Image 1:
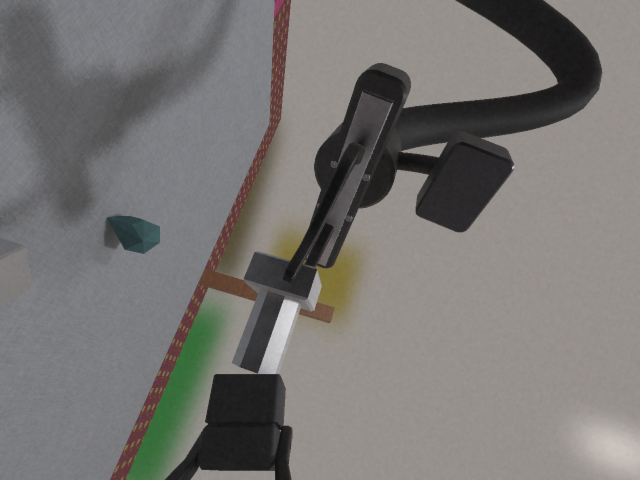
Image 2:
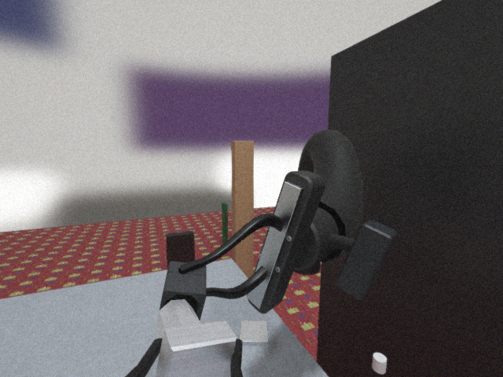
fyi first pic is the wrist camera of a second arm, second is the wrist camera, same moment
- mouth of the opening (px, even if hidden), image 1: (252, 381)
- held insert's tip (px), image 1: (255, 370)
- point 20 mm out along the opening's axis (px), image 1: (258, 331)
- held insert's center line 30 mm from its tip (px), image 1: (280, 299)
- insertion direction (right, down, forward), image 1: [0.00, 0.80, -0.60]
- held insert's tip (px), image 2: (175, 316)
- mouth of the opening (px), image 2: (181, 308)
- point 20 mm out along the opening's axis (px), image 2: (178, 341)
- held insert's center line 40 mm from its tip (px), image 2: (196, 369)
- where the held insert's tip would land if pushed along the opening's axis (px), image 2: (175, 308)
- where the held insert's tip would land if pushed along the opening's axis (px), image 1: (253, 383)
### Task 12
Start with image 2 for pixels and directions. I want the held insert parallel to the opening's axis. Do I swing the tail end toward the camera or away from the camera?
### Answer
away
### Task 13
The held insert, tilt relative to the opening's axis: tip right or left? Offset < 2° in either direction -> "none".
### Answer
left
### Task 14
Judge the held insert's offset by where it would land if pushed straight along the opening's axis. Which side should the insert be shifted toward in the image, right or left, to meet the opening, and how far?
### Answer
Right, 3.2 mm
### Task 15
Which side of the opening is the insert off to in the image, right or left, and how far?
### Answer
Left, 3.2 mm
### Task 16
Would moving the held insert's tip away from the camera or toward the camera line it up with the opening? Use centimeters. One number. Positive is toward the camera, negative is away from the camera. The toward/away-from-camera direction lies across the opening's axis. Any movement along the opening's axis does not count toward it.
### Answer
-0.01
